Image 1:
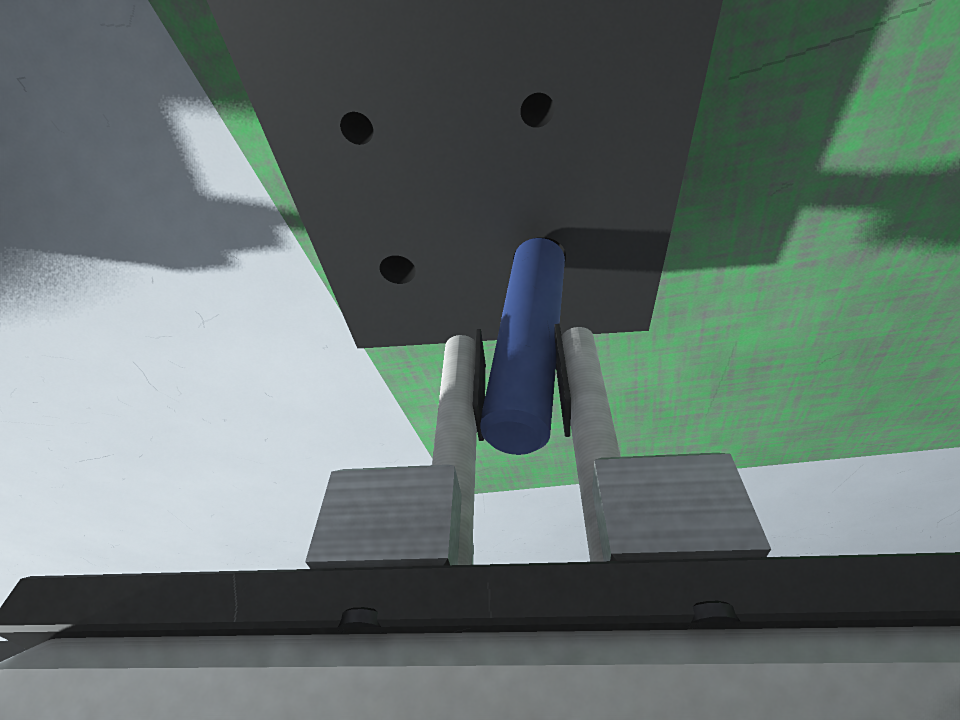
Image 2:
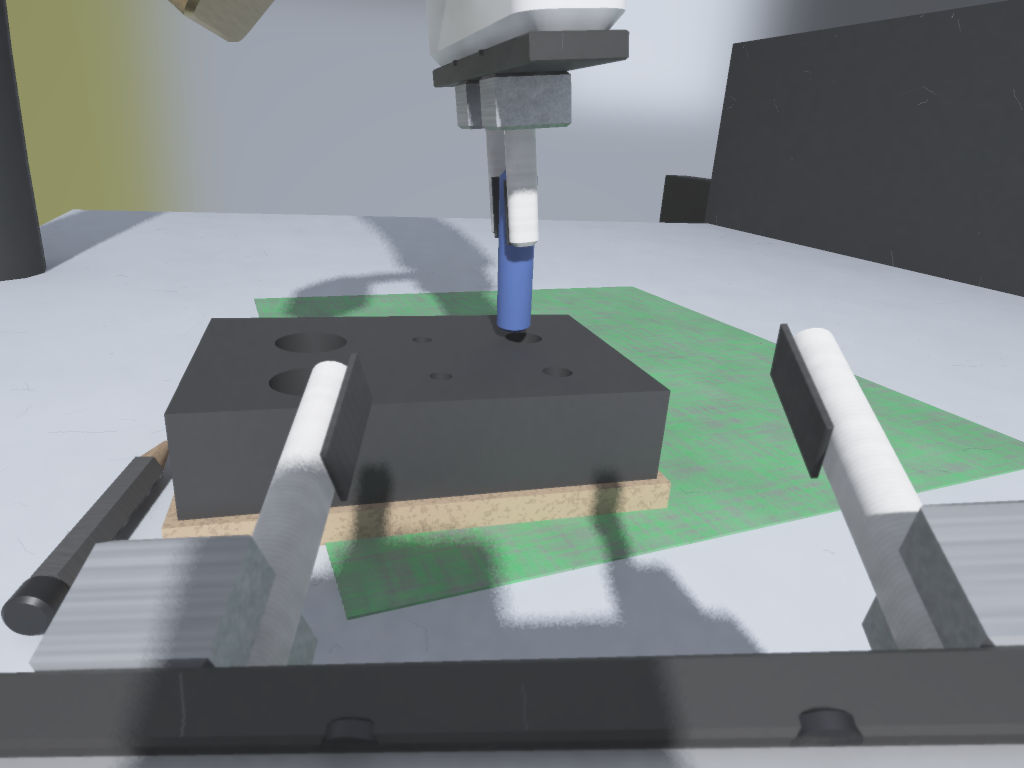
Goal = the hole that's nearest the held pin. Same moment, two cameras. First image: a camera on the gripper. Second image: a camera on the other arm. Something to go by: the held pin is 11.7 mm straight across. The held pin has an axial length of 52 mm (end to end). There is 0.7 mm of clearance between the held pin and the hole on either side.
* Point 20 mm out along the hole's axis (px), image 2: (527, 281)
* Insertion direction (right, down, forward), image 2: [-0.06, 0.93, 0.35]
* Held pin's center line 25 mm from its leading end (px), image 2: (515, 257)
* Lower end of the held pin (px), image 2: (513, 326)
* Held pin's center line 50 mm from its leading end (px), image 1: (514, 427)
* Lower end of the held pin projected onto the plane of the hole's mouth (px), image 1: (538, 246)
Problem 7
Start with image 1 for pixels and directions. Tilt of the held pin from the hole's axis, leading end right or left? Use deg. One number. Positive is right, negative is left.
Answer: 8
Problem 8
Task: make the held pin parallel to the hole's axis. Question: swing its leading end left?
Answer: Yes
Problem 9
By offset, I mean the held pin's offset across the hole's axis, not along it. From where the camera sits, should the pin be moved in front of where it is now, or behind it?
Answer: behind
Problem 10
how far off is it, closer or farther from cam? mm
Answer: closer, 4.0 mm
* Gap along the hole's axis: 0.41 cm
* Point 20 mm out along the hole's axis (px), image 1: (545, 316)
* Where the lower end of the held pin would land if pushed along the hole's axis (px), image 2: (512, 338)
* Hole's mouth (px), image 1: (539, 259)
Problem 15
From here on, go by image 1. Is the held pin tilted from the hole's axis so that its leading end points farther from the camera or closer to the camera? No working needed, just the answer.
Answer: Farther
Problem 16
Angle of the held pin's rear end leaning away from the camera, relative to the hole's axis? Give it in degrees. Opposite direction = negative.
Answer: -5
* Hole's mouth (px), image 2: (523, 337)
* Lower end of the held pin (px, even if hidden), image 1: (539, 256)
